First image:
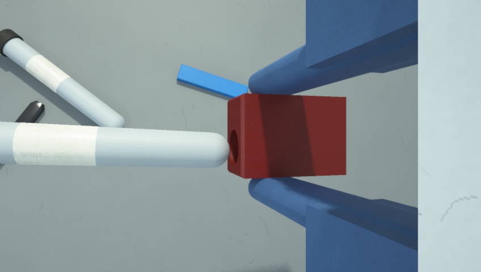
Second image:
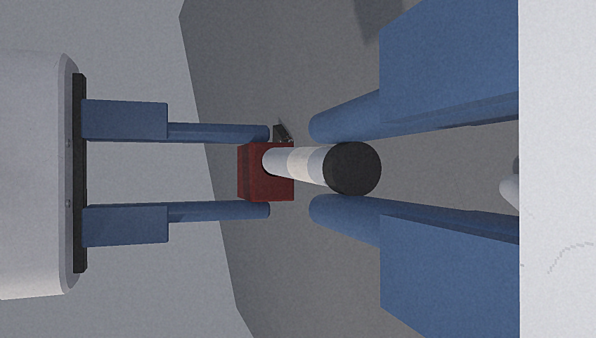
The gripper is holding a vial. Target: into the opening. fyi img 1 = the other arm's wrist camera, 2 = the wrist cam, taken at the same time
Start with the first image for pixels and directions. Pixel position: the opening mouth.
(233, 147)

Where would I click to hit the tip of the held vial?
(228, 150)

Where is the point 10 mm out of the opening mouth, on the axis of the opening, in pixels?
(214, 147)

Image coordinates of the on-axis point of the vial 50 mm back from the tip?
(121, 147)

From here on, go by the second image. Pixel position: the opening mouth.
(274, 163)

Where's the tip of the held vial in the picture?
(272, 160)

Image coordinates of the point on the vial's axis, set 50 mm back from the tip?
(296, 163)

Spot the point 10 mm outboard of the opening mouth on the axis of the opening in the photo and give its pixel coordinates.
(278, 163)

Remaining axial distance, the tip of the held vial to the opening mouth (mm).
3 mm

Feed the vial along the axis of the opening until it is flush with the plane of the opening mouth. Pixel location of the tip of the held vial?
(271, 160)

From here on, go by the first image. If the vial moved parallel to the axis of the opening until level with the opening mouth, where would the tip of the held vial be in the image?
(234, 150)

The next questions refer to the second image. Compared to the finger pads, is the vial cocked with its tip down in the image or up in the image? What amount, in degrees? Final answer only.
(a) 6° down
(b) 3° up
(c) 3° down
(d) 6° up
b

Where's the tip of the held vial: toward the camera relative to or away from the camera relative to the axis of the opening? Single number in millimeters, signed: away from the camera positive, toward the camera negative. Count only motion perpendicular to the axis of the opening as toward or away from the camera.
-2

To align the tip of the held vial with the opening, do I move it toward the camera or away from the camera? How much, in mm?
Away, 2 mm

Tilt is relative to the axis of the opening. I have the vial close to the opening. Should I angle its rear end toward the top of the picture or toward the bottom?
Top

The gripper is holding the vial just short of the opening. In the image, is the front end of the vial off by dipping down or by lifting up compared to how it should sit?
up

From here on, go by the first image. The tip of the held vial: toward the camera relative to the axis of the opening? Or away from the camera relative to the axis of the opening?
Toward

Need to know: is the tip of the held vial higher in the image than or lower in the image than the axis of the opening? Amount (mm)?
Lower, 2 mm
